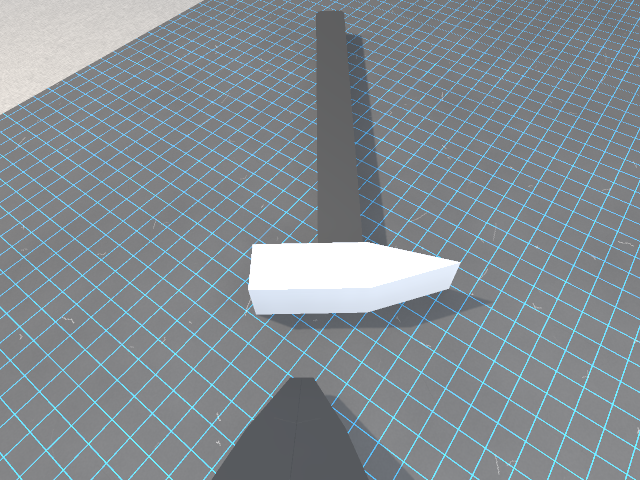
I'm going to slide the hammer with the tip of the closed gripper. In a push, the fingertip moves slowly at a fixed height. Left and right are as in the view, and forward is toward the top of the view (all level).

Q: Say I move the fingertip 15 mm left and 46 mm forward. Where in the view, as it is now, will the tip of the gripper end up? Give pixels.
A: [268, 274]

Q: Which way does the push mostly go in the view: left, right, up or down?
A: up

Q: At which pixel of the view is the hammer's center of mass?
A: [334, 249]

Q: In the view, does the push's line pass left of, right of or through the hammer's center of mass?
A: Left of it

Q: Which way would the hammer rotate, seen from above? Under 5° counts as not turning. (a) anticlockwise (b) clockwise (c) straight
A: b
